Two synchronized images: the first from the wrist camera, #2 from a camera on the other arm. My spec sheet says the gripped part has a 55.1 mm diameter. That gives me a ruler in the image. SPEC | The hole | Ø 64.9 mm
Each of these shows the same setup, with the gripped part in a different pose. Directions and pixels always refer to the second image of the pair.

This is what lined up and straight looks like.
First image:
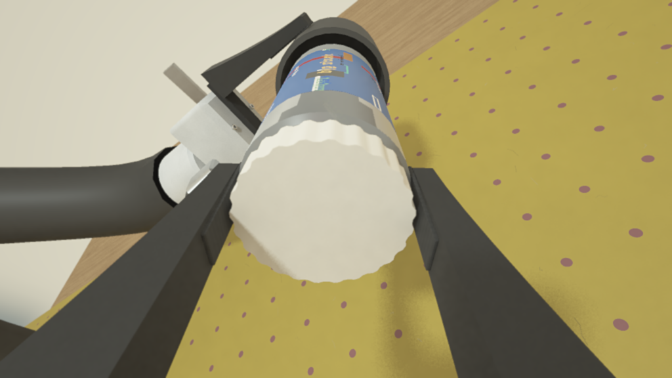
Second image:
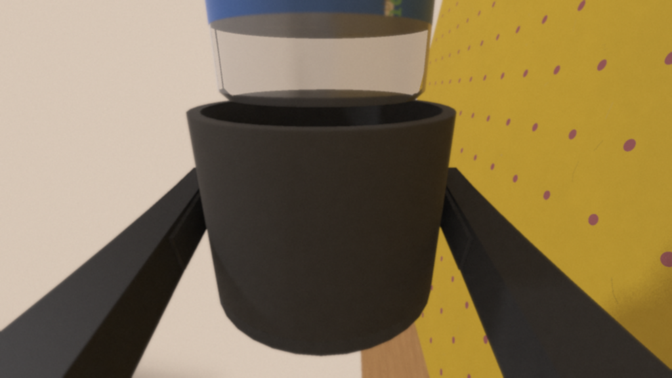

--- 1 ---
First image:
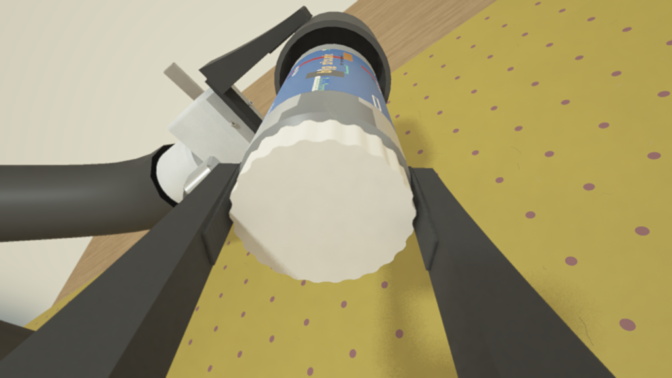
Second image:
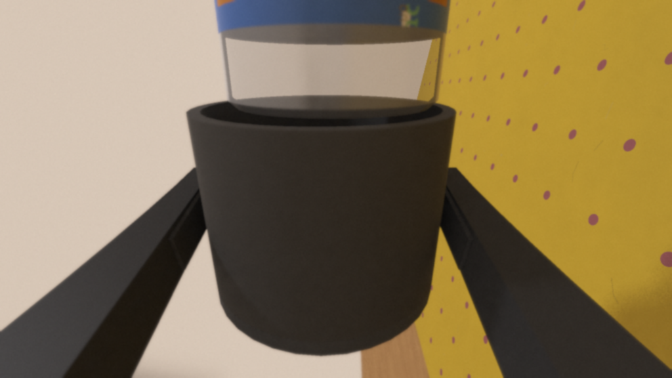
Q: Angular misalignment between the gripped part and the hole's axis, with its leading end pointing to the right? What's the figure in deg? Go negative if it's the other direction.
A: 0
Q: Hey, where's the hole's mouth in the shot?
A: [323, 105]
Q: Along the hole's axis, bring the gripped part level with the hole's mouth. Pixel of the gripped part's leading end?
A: [333, 106]

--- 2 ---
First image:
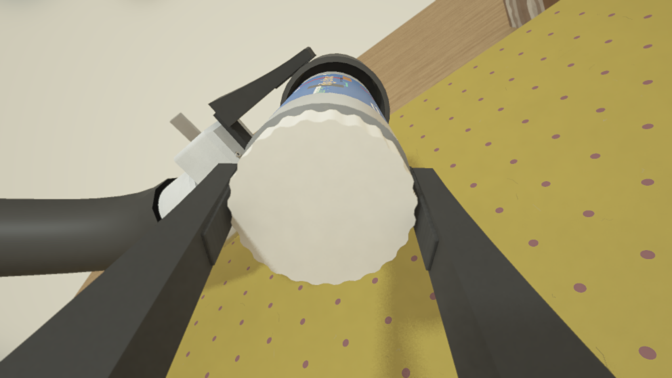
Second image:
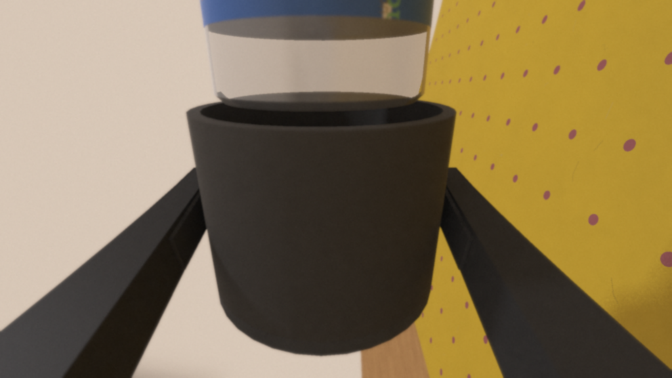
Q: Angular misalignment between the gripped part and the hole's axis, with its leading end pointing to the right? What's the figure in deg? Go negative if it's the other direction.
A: 0
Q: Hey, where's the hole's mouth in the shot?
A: [323, 105]
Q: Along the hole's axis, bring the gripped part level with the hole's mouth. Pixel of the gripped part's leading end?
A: [321, 106]

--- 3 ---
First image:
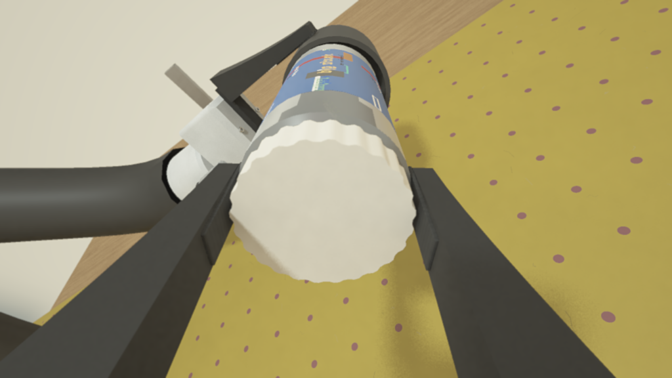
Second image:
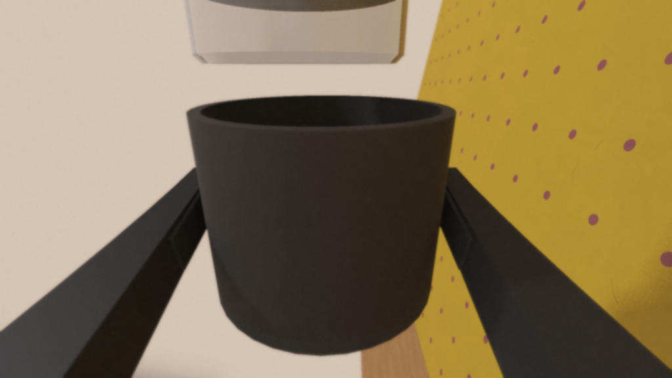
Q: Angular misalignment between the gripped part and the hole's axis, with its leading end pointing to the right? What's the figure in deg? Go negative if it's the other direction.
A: 0
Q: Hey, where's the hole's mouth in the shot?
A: [323, 105]
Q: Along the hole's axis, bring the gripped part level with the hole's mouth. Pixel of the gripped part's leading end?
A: [303, 105]

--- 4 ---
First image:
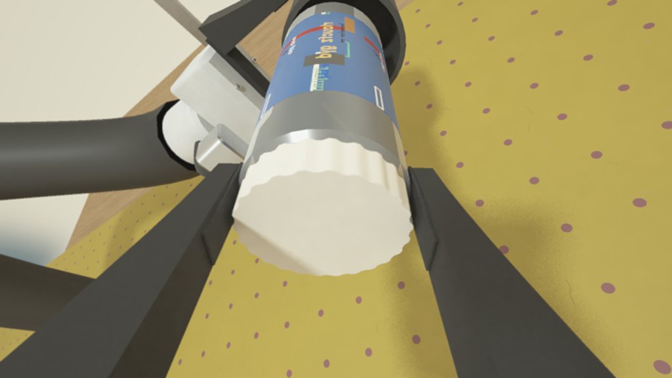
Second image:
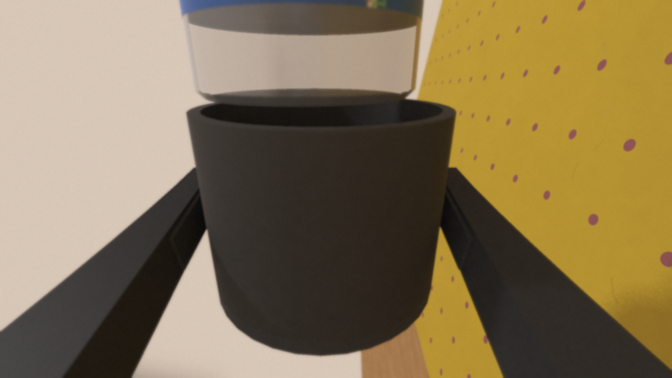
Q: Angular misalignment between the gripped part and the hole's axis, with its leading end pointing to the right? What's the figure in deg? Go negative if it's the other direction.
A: 0
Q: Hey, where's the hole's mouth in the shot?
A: [323, 105]
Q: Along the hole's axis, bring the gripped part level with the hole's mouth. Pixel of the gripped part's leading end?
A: [308, 108]
